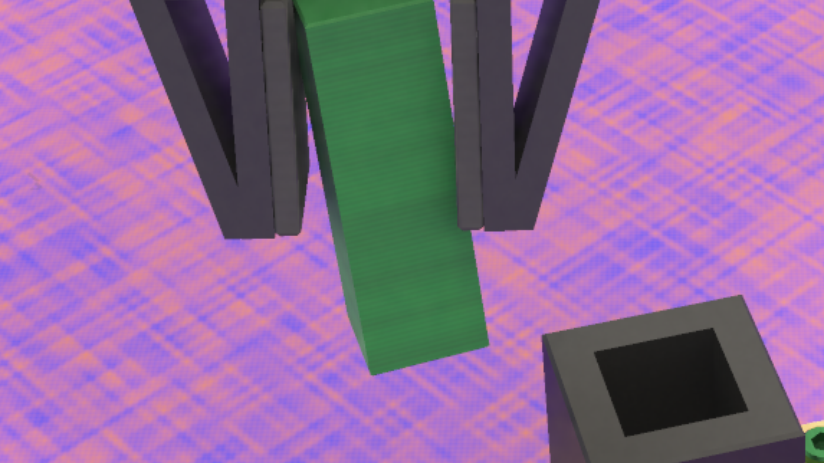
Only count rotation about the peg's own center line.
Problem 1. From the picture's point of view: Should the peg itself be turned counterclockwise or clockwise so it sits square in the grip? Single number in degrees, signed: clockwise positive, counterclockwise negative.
13
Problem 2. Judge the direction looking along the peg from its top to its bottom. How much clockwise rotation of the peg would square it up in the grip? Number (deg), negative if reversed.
13
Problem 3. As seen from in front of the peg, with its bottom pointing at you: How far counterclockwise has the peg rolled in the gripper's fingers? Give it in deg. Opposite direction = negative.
-13
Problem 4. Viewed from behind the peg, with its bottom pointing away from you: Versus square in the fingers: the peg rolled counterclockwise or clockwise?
Counterclockwise
